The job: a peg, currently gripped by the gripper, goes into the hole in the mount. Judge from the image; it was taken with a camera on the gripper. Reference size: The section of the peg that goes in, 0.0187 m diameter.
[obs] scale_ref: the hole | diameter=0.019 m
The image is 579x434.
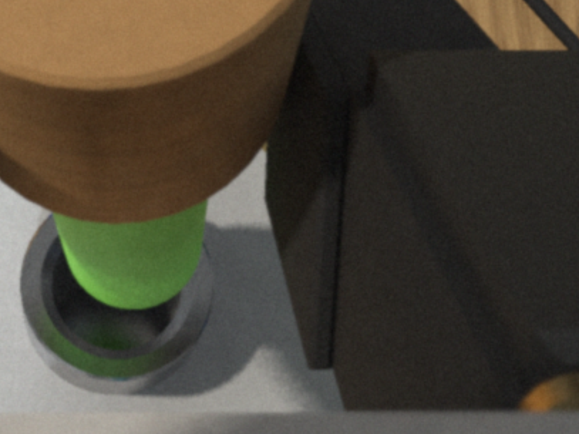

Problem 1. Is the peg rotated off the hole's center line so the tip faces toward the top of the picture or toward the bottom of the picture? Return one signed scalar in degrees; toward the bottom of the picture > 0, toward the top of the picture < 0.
-2

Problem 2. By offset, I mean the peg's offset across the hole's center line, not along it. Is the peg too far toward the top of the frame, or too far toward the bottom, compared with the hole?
Too far toward the top

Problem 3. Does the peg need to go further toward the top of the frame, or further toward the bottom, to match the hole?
Further toward the bottom

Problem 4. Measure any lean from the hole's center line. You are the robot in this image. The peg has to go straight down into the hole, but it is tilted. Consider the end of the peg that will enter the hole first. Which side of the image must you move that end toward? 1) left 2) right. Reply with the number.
1

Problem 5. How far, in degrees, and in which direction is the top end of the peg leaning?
4° to the left
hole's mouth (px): (117, 281)
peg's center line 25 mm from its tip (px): (128, 190)
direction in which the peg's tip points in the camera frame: [0.04, 0.37, 0.93]

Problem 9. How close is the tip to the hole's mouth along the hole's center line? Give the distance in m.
Can't tell exactly when looking along the axis: roughly 0.0080 to 0.0260 m. A side view would settle it.
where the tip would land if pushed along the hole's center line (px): (129, 260)
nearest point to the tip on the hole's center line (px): (120, 262)
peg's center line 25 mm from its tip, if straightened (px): (144, 183)
